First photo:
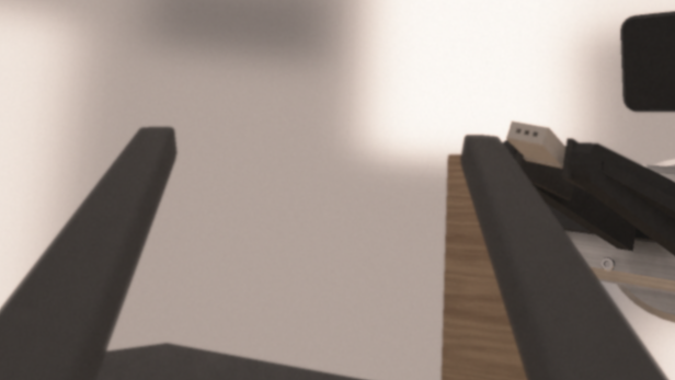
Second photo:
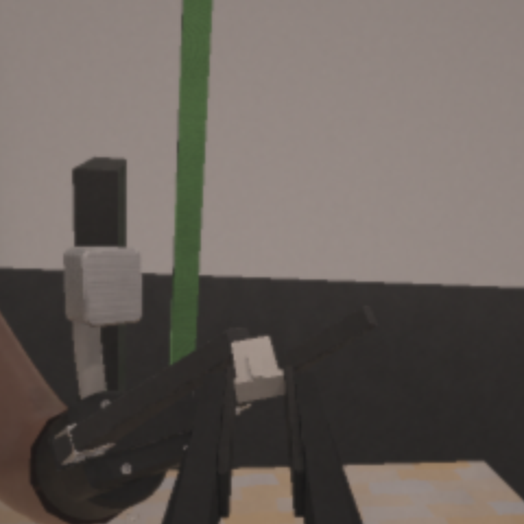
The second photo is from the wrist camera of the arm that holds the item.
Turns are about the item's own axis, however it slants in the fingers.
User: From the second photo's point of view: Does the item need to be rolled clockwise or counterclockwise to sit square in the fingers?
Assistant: Clockwise
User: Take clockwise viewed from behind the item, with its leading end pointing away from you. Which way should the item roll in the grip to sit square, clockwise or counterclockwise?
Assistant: Clockwise
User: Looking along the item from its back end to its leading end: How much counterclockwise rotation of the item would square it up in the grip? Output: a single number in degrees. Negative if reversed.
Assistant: -7
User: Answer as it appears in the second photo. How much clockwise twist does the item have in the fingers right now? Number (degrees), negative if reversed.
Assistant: -7
